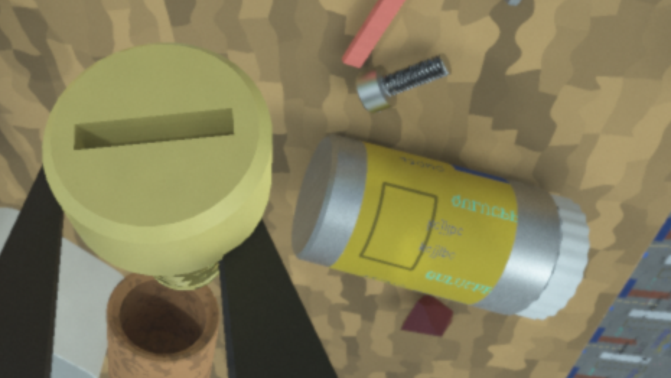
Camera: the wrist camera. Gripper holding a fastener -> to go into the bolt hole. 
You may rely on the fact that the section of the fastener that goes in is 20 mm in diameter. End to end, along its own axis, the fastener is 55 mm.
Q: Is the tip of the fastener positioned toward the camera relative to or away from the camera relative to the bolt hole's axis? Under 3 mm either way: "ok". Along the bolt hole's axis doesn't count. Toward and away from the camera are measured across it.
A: away
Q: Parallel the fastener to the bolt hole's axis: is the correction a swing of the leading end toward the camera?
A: yes
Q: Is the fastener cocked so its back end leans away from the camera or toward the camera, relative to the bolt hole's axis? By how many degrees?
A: toward, 17 degrees
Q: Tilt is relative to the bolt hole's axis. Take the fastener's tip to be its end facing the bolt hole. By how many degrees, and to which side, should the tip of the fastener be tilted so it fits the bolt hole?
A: 8° to the left
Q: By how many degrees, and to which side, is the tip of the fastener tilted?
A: 8° to the right
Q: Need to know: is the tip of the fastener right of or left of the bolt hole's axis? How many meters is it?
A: right, 0.004 m
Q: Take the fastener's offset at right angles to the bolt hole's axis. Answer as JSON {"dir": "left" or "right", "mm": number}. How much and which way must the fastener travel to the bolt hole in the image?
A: {"dir": "left", "mm": 4}
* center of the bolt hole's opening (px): (163, 311)
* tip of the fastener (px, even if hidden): (185, 251)
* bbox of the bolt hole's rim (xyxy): [119, 275, 206, 350]
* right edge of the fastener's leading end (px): (224, 252)
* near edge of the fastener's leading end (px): (183, 288)
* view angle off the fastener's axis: 21 degrees
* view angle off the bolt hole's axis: 32 degrees
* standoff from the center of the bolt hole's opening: 0.015 m
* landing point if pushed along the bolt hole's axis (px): (181, 287)
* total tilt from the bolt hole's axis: 19 degrees
